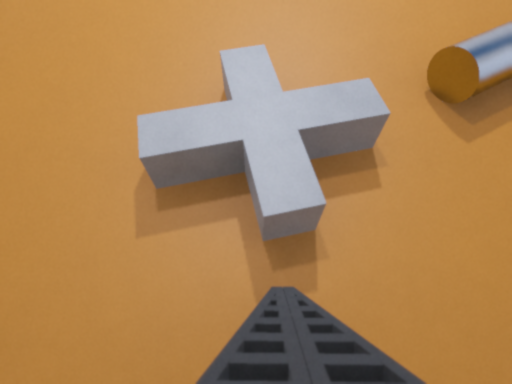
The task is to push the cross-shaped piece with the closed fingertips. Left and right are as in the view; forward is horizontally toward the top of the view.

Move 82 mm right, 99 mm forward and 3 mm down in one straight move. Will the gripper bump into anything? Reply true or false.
false
